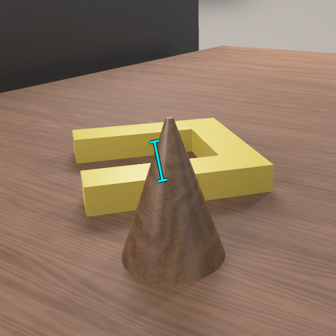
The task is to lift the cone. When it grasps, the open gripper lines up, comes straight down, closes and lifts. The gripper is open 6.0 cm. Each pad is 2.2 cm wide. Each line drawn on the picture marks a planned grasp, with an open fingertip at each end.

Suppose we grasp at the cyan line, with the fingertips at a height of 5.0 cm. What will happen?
It's held firmly, and lifts cleanly.
